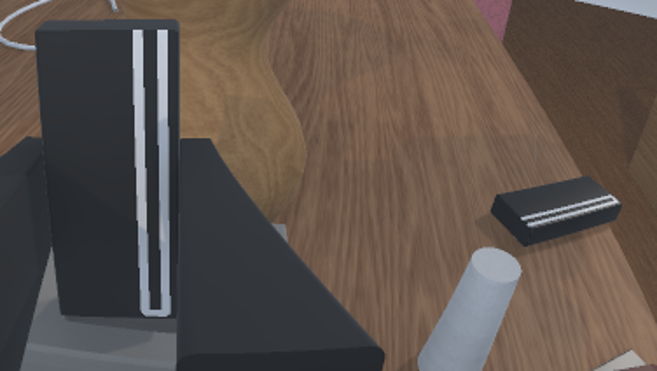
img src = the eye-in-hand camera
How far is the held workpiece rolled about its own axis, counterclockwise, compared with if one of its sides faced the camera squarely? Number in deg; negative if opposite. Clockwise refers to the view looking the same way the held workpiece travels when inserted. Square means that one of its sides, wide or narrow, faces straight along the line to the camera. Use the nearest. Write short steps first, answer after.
Across its tip, its midline runs from [62, 303] to [179, 305]
Square to the camera, that would run from [61, 307] to [179, 301]
So it's rolled about 7° clockwise
=> -7

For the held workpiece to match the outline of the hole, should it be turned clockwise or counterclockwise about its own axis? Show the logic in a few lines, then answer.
Across its tip, its midline runs from [62, 303] to [179, 305]
Matched to the hole, that would run from [63, 301] to [179, 308]
So it's rolled about 4° counterclockwise
=> clockwise

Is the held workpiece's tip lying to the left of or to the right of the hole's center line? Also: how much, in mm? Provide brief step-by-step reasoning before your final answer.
Tip at [120, 305], hole at [124, 308]
Gap along the axis ≈ 2.2 mm
Pushed straight in, it lands at [120, 313]
Its miss has a component of 3.8 px left
Scale that way ≈ 5.43 px/mm
Offset = 3.8 / 5.43 = 0.7 mm
=> 0.7 mm left

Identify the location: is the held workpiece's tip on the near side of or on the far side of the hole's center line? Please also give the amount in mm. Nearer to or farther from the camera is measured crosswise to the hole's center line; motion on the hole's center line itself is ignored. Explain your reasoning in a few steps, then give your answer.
Tip at [120, 305], hole at [124, 308]
Gap along the axis ≈ 2.2 mm
Pushed straight in, it lands at [120, 313]
Its miss has a component of 5.0 px to the near side
Scale that way ≈ 3.84 px/mm
Offset = 5.0 / 3.84 = 1.3 mm
=> 1.3 mm to the near side

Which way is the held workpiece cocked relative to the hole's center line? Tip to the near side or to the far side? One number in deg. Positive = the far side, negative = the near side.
-8

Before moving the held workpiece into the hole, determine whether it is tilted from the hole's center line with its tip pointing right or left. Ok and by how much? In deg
3 deg right

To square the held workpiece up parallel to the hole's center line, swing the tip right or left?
left
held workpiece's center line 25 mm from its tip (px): [114, 182]
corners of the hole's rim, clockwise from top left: [68, 282], [189, 296], [185, 334], [57, 319]
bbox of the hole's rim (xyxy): [57, 282, 189, 334]
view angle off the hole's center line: 44 deg
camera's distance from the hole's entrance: 11.9 cm
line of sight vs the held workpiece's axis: 53 deg
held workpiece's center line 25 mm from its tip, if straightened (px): [122, 194]
